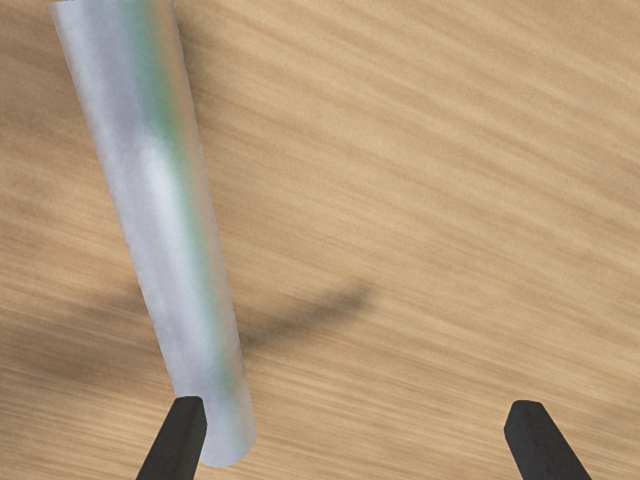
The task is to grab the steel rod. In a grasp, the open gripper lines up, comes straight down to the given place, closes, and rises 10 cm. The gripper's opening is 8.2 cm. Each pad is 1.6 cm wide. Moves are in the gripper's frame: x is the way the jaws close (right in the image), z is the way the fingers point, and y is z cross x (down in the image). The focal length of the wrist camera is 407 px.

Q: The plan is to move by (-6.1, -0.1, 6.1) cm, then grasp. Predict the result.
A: It's held firmly, and lifts cleanly.
